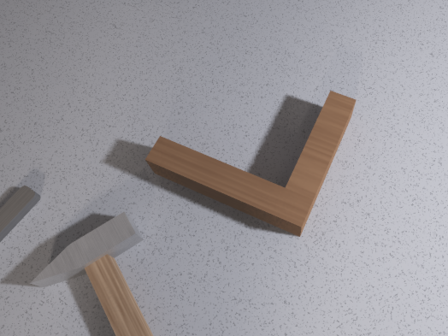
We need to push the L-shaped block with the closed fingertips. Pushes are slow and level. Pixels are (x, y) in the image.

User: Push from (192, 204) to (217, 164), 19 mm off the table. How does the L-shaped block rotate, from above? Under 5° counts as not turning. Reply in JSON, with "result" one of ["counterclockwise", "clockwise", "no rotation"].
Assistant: {"result": "clockwise"}
